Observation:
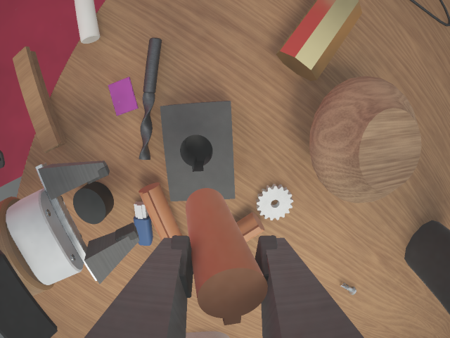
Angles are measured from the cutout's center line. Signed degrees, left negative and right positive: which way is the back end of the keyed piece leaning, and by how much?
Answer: +10°
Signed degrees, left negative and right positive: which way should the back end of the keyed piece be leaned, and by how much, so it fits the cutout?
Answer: -10°
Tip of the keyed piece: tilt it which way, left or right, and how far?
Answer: 10° to the right
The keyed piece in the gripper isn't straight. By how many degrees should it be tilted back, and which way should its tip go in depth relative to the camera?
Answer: 4°, tip toward the camera
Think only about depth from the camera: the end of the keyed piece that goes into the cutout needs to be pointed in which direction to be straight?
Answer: Toward the camera
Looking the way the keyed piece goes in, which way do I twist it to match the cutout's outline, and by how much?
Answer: Counterclockwise, 3°
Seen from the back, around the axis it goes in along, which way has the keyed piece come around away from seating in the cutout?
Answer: Clockwise
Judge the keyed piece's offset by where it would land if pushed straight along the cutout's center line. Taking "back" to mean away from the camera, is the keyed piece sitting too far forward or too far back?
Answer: too far back
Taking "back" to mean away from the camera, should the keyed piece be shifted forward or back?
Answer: forward
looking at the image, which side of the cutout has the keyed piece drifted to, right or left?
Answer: right
